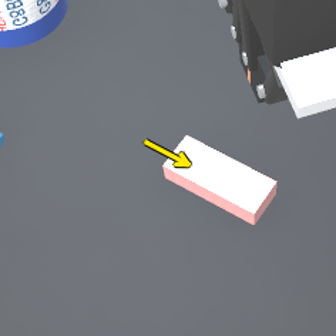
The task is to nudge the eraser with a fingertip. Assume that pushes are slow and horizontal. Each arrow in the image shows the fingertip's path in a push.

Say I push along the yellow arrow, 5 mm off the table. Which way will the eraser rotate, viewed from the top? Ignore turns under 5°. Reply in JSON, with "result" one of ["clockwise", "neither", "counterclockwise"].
{"result": "neither"}
